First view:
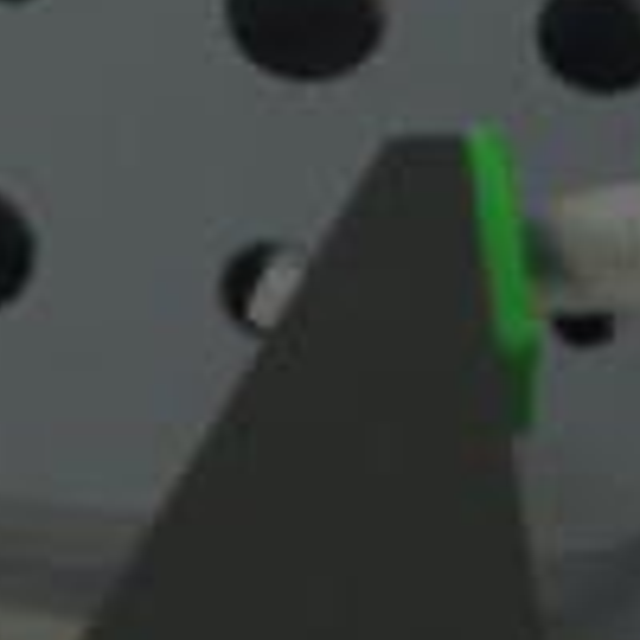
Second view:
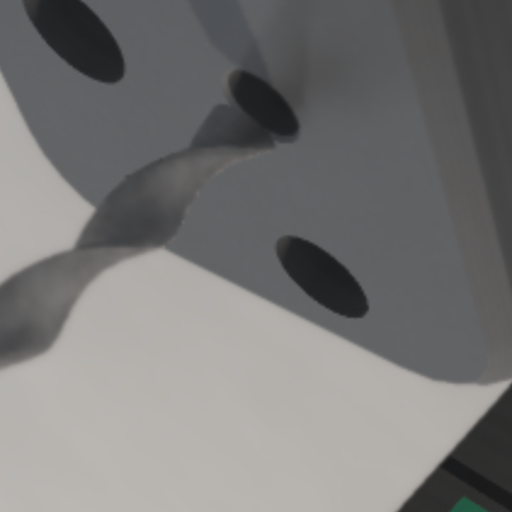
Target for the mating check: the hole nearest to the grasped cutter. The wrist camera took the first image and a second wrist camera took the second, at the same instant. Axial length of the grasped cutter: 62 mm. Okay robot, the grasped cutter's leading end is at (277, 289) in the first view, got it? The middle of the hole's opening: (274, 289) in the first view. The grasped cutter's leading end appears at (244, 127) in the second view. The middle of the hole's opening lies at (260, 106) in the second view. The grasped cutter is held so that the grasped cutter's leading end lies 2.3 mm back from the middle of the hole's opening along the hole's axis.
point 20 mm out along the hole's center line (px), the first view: (277, 204)
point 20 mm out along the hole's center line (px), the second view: (72, 298)
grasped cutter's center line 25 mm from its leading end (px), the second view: (25, 315)
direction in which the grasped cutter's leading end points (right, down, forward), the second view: [0.68, -0.53, 0.50]
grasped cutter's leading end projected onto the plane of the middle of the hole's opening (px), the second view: (265, 106)
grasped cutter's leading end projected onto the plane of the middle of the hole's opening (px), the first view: (277, 298)

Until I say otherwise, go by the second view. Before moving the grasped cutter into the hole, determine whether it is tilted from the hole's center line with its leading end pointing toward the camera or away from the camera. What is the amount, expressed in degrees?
away, 19°

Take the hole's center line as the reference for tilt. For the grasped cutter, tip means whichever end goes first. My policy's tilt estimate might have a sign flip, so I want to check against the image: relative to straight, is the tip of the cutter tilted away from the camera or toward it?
The tip is tilted away from the camera.
